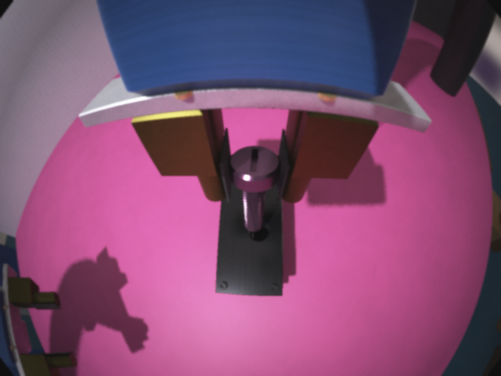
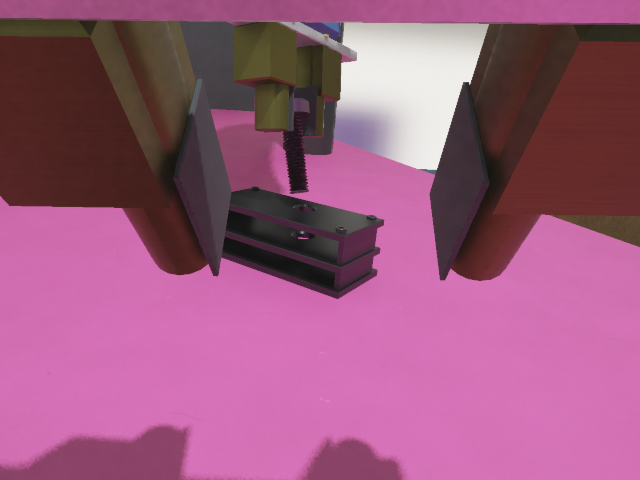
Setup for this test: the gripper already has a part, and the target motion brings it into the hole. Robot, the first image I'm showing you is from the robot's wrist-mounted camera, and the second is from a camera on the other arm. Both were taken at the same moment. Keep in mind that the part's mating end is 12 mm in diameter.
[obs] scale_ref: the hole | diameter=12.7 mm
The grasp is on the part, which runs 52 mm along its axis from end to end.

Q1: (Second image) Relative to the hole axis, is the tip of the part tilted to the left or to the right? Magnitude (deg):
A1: right, 11°
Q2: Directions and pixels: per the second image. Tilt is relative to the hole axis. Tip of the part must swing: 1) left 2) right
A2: 1
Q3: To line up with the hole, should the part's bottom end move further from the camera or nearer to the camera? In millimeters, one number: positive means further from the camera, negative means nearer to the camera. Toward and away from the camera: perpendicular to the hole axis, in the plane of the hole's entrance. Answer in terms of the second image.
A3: +0.5
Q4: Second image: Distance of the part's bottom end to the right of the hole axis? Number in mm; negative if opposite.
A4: -4.1
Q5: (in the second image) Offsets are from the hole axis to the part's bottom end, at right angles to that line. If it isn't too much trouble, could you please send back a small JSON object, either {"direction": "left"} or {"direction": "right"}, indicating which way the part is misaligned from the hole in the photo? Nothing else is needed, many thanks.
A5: {"direction": "left"}
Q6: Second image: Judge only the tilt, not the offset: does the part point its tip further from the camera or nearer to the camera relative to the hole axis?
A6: nearer
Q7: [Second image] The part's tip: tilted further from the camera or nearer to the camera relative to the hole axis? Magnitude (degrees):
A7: nearer, 17°
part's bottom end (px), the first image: x=253, y=223
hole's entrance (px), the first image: x=259, y=230
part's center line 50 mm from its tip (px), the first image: x=254, y=163
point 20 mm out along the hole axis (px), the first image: x=255, y=224
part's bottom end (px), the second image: x=299, y=192
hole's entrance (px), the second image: x=305, y=207
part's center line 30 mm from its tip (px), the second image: x=293, y=141
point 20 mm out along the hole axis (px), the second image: x=308, y=174
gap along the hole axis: 8.9 mm
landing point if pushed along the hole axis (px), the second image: x=298, y=207
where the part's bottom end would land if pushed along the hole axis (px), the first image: x=255, y=226
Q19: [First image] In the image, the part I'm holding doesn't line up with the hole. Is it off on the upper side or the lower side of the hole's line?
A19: upper
